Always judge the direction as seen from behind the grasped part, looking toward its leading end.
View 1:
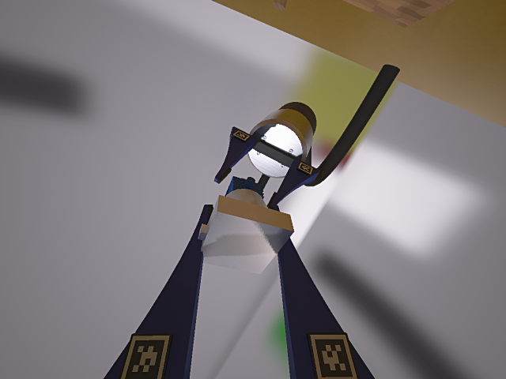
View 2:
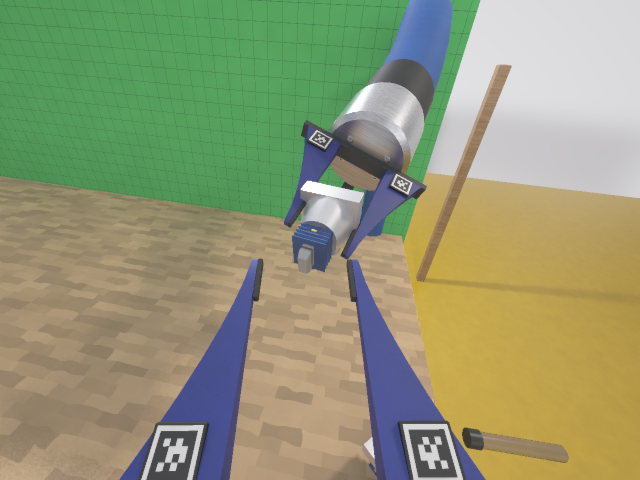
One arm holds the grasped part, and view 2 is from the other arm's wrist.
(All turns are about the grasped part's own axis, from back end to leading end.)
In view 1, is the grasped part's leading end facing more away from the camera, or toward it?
Away
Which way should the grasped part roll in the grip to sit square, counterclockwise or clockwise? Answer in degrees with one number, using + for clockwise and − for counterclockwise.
-20
